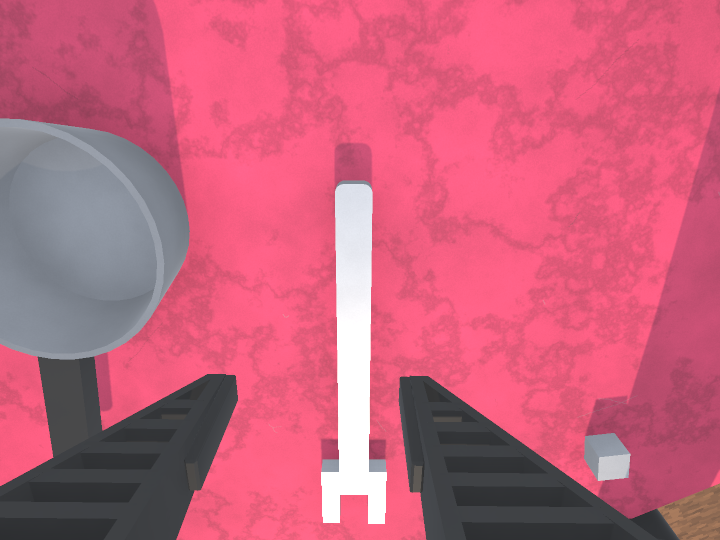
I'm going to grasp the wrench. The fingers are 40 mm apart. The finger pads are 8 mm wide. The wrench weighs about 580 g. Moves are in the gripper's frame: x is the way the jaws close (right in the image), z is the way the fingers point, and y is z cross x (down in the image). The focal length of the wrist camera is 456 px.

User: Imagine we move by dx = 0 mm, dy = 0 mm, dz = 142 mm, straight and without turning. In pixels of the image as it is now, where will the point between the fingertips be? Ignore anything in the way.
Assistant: (341, 232)

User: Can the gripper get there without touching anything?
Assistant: Yes.
